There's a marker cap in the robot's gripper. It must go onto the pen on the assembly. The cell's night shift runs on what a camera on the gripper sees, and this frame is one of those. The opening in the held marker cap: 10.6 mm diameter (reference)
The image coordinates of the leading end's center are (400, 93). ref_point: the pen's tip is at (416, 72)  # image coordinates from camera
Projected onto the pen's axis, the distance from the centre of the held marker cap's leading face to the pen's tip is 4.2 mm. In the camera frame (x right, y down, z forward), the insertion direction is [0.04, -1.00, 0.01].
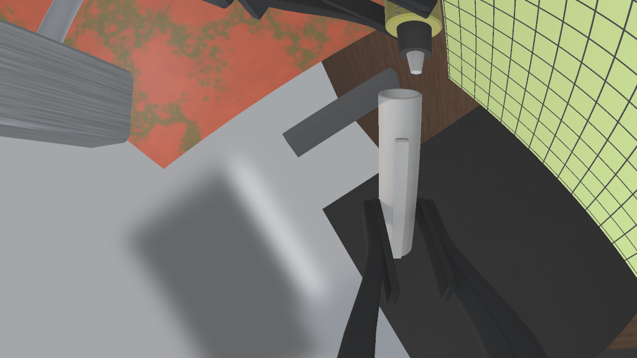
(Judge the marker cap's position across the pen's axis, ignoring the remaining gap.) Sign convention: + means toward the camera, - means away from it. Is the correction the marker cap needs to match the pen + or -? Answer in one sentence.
The correction is +.
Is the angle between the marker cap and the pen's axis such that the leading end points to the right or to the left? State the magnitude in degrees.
1° right
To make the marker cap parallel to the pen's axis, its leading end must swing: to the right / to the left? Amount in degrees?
1° left
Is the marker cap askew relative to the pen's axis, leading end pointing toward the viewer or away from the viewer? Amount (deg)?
30° toward
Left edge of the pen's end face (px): (410, 72)
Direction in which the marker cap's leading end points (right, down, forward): [-0.08, -0.88, -0.48]
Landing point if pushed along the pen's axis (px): (399, 79)
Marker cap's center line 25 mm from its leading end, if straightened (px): (398, 182)
